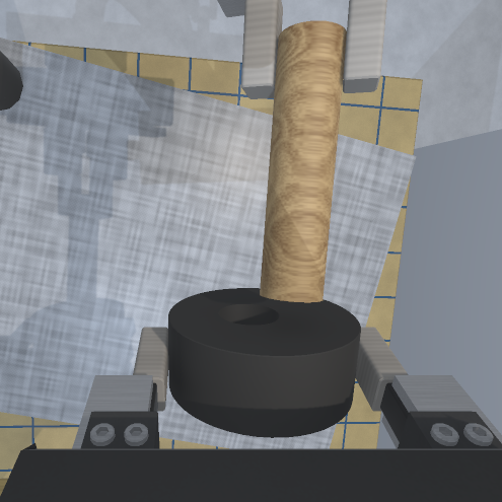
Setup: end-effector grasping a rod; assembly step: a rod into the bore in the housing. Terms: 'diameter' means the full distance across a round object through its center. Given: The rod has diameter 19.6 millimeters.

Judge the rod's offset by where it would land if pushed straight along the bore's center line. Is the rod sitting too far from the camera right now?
No
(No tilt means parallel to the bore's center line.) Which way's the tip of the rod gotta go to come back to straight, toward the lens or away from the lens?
Away
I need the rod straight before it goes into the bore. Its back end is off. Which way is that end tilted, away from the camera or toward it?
Away from the camera.
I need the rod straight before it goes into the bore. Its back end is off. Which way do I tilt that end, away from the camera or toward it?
Toward the camera.
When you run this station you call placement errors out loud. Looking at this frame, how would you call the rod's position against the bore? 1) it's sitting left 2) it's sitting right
2
